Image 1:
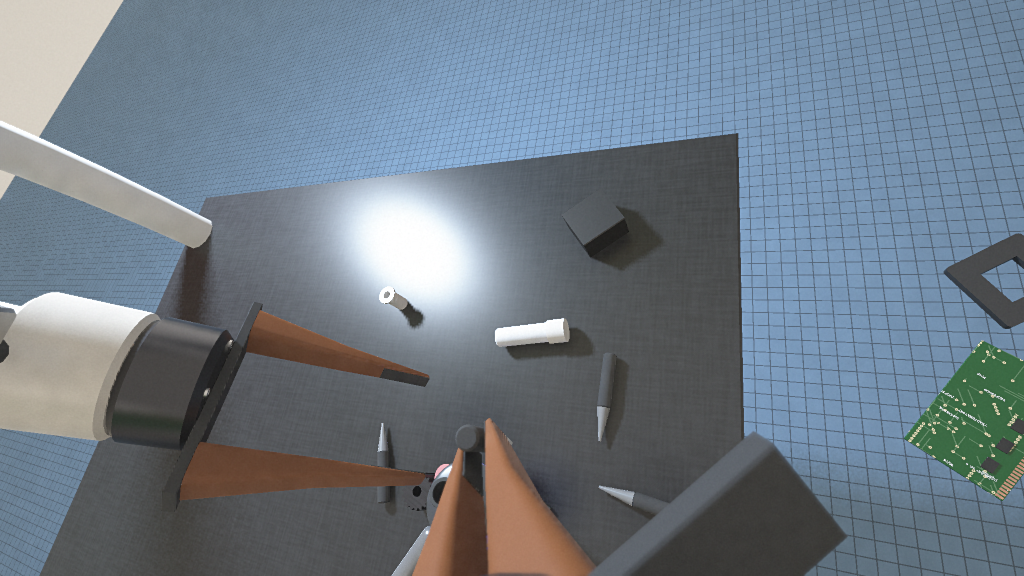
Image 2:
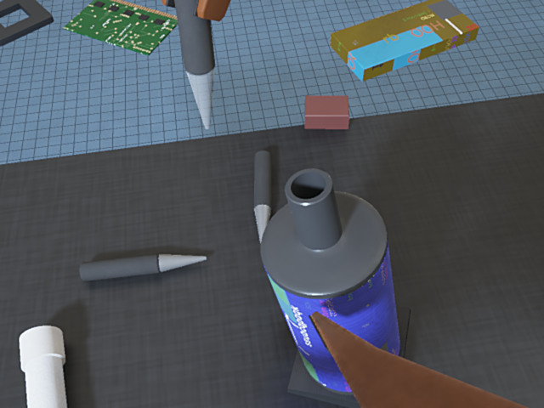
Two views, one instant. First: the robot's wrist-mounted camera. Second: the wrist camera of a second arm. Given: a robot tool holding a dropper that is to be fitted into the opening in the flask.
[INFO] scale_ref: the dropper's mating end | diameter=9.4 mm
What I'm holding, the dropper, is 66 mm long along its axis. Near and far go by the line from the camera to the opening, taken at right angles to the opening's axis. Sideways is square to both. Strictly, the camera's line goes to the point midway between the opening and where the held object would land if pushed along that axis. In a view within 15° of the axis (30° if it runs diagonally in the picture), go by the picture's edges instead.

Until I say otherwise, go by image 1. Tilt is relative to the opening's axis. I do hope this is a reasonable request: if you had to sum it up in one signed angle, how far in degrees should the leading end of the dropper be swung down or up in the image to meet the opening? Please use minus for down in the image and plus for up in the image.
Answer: -10°
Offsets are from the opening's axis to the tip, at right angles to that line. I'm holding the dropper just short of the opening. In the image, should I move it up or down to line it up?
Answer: down
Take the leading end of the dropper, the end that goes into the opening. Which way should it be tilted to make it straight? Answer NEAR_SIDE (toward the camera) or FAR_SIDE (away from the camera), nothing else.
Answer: NEAR_SIDE
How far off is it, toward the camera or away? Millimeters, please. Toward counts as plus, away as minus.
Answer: +23.2 mm
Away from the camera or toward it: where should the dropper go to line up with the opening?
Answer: Away from it
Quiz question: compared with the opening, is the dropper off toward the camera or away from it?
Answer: Toward it
